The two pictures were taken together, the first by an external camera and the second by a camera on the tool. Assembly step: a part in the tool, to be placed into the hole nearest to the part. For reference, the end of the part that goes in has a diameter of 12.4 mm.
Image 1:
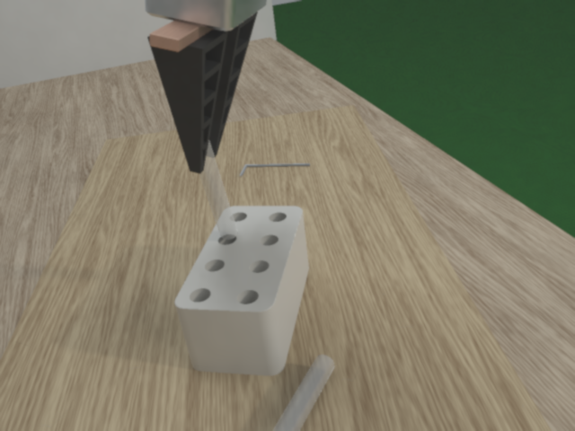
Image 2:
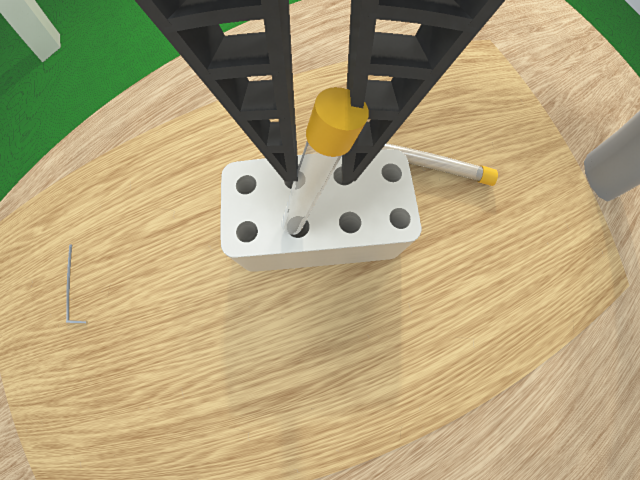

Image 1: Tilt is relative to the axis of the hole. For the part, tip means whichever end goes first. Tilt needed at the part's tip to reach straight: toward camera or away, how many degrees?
Toward, 11°

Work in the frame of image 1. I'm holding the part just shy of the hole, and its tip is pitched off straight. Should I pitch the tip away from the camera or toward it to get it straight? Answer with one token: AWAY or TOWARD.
TOWARD

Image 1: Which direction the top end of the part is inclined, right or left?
It is inclined to the left.

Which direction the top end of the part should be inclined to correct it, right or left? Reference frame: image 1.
It should be inclined to the right.

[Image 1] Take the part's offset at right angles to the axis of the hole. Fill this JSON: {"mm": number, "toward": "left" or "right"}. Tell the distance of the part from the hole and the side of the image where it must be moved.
{"mm": 2, "toward": "left"}

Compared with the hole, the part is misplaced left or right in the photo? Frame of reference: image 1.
Right

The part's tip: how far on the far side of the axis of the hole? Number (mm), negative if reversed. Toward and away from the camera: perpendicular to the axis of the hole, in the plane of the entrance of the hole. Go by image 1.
3

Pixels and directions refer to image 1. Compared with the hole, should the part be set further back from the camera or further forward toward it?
Further forward
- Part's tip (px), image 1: (229, 234)
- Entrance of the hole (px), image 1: (227, 239)
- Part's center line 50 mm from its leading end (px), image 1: (211, 179)
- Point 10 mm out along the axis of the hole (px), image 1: (224, 227)
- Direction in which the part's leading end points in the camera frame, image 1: [0.16, 0.72, 0.67]
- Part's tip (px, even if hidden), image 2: (291, 224)
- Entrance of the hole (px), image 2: (298, 226)
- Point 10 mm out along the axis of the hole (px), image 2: (296, 221)
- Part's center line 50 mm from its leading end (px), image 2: (306, 189)
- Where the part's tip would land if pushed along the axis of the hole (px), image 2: (292, 225)
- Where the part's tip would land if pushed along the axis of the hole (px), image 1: (229, 236)

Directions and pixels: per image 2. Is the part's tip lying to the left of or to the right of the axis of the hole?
Left

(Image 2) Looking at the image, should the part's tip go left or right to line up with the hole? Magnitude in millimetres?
Right, 3 mm
